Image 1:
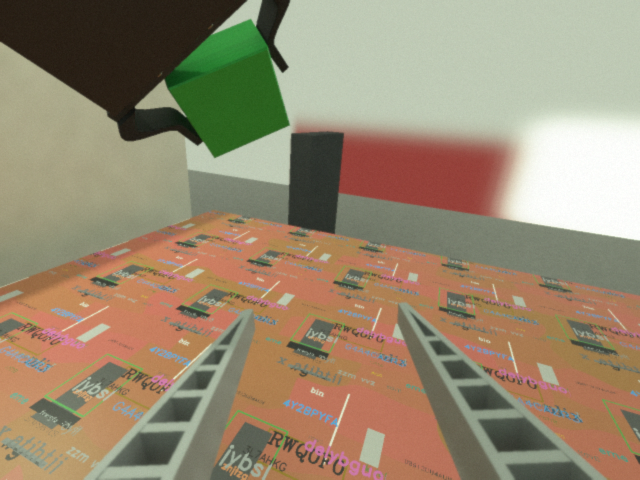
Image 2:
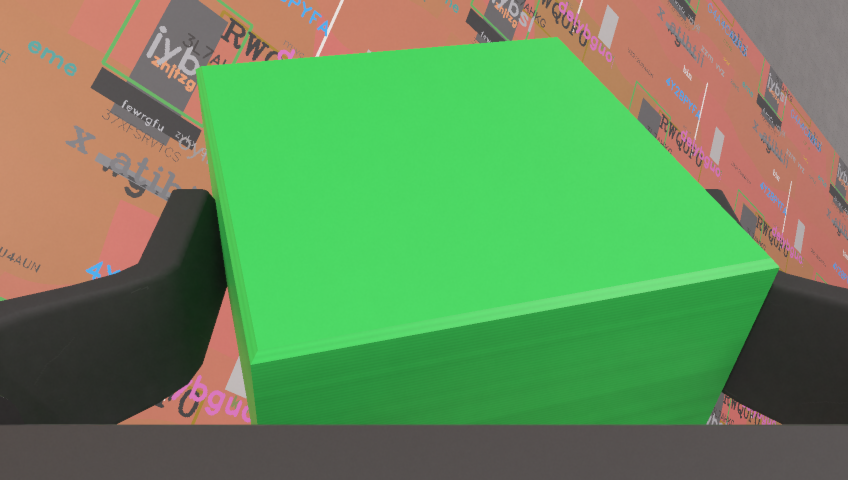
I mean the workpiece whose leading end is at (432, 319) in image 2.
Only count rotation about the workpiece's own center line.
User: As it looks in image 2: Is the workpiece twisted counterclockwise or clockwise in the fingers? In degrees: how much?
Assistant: 17° counterclockwise
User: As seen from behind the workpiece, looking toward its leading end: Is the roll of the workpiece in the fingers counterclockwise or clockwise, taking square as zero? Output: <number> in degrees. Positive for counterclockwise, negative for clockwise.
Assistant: +17
